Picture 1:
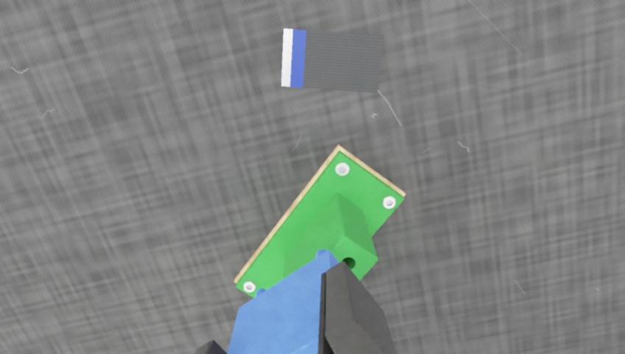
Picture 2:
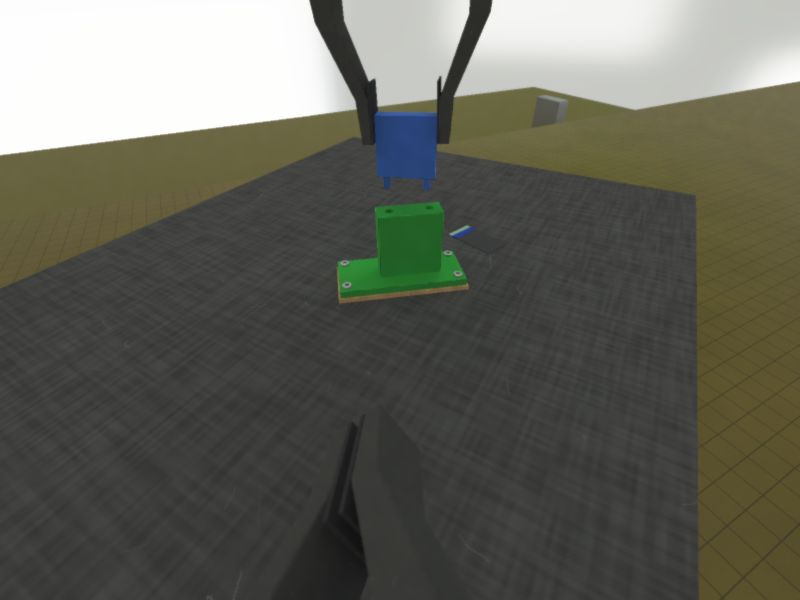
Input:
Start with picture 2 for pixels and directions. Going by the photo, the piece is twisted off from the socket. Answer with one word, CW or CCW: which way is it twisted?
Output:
CW
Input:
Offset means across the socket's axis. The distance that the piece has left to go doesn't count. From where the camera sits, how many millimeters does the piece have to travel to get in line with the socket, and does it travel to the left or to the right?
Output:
1.9 mm, to the right
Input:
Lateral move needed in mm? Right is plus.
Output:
1.9 mm
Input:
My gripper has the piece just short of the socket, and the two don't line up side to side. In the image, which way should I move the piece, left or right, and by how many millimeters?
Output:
Right, 1.9 mm
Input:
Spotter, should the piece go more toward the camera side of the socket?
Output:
Yes
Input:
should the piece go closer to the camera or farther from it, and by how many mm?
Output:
closer to the camera, 17.7 mm
